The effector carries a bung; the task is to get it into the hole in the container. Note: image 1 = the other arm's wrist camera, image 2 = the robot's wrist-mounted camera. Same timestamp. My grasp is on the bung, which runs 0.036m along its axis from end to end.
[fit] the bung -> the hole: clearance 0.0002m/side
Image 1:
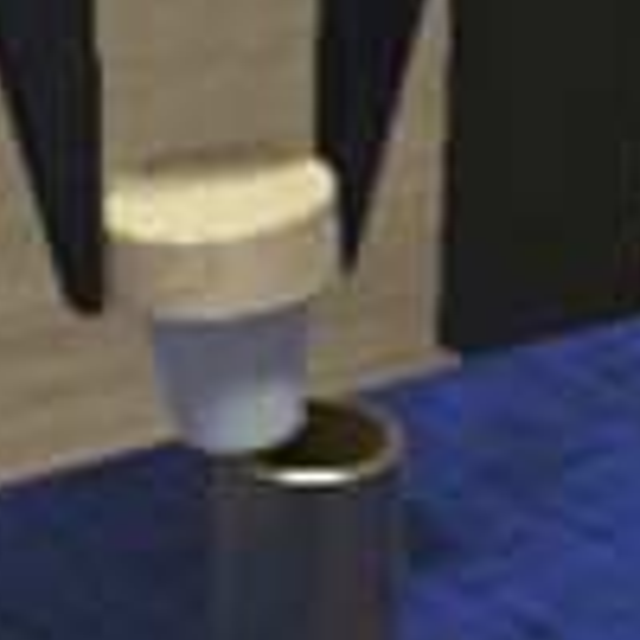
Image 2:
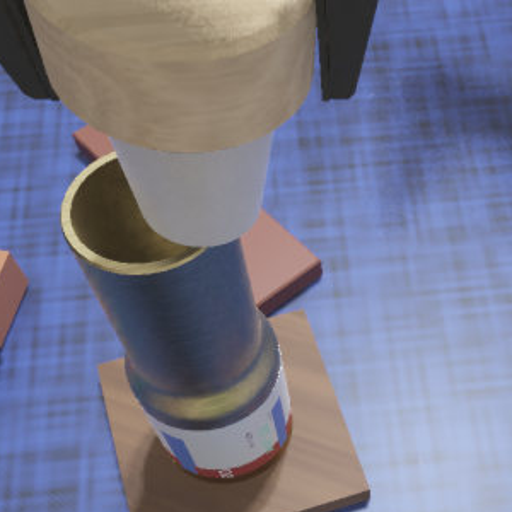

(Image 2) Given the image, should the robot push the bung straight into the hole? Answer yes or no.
No. Swing the bung's tail end 6.5 degrees left, pivoting on its tip. Shift the bung 8.7 mm left and 5.8 mm to the far side. Then guide it straight in.
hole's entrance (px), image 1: (309, 435)
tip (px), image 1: (238, 419)
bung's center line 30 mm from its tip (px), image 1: (216, 227)
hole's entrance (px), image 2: (144, 204)
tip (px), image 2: (201, 200)
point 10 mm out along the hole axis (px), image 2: (125, 154)
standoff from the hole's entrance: 3.5 mm
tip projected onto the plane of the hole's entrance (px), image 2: (205, 216)
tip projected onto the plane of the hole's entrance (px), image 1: (238, 441)
